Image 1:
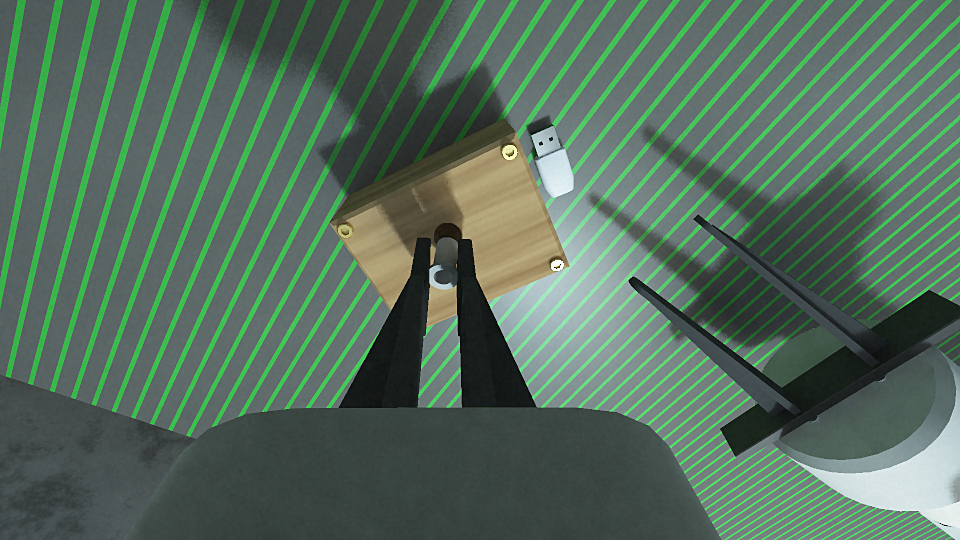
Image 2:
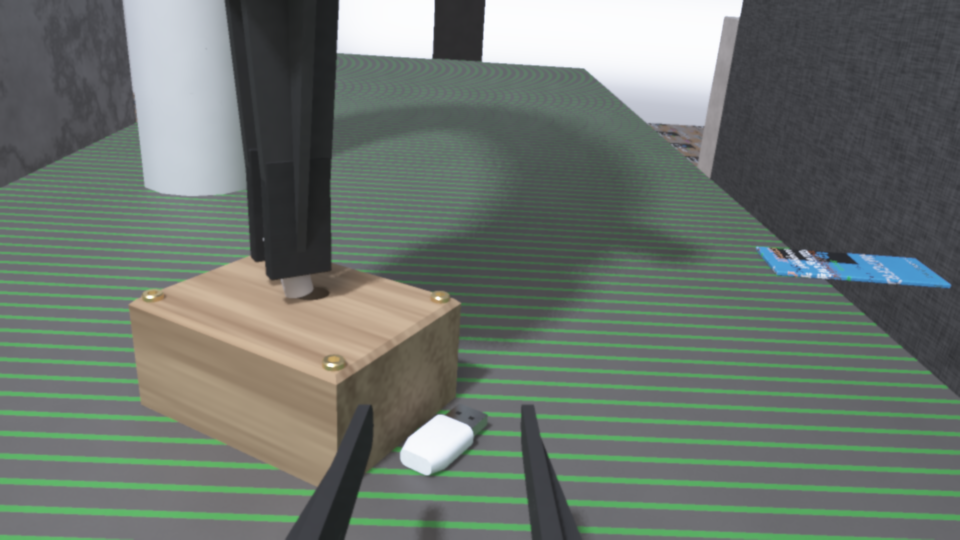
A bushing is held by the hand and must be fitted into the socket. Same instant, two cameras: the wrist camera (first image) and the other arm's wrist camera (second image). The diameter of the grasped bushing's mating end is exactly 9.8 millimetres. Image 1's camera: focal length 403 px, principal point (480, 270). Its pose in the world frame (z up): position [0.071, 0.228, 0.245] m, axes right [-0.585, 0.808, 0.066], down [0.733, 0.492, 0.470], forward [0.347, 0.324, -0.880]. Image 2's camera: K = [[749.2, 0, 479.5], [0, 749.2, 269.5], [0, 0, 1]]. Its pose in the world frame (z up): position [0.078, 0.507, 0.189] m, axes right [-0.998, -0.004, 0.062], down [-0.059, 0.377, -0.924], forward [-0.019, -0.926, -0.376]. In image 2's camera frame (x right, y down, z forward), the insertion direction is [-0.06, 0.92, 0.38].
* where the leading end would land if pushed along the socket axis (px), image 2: (299, 294)
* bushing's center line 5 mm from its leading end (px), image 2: (295, 278)
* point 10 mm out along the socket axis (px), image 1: (447, 245)
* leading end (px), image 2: (299, 291)
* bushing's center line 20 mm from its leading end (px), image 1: (443, 275)
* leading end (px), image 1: (447, 246)
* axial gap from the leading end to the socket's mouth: 1.2 mm
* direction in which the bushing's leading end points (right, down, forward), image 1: [0.03, -0.64, 0.77]

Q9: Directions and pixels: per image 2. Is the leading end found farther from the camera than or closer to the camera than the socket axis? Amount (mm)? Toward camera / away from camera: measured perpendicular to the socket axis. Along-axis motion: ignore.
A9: closer, 1.5 mm

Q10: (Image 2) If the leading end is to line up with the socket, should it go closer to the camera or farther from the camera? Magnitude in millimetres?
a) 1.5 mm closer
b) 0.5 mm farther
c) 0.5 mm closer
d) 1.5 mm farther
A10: d

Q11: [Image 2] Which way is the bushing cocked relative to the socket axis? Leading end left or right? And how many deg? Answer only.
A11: right, 12°
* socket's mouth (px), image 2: (311, 292)
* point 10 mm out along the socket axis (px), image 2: (311, 266)
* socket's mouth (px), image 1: (447, 236)
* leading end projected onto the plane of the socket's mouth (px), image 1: (447, 245)

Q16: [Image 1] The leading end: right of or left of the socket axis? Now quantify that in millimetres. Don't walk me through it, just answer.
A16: 0.0 mm
